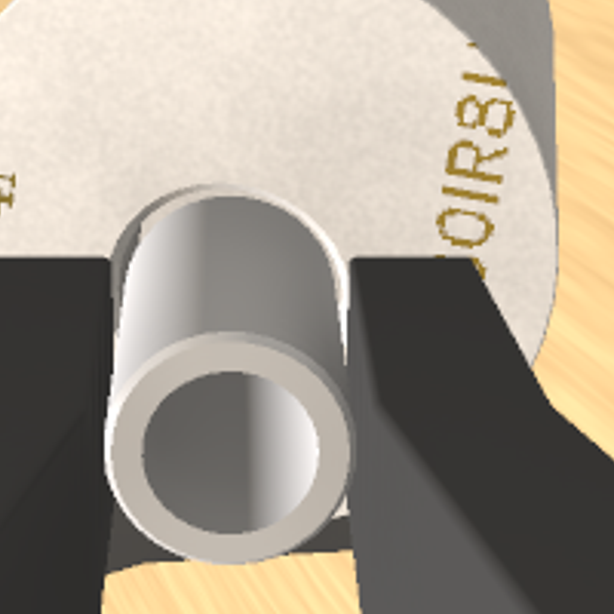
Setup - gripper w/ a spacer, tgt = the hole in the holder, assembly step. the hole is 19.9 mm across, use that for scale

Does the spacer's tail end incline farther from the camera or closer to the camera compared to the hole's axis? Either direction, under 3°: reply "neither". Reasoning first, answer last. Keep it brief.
If it were straight, the spacer would be seen about 28° from end-on
It's seen about 23° from end-on
Its tail end leans 28 - 23 = 5° closer to the camera, so its tip points farther from the camera
Answer: closer

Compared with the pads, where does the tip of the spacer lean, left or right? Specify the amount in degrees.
0°

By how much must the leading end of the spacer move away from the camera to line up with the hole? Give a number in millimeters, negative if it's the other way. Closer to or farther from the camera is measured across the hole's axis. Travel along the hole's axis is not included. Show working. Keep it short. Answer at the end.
Tip at (230, 295), hole at (227, 299)
Gap along the axis ≈ 3.3 mm
Pushed straight in, it lands at (236, 278)
Its miss has a component of 22.4 px closer to the camera
Scale that way ≈ 10.32 px/mm
Offset = 22.4 / 10.32 = 2.2 mm
Answer: 2.2

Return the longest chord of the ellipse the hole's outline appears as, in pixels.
228 px

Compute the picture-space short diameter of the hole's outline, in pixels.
203 px

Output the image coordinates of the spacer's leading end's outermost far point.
(199, 389)

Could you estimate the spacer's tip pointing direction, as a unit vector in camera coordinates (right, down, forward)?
[0.00, -0.19, 0.98]

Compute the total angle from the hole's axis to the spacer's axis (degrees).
10°
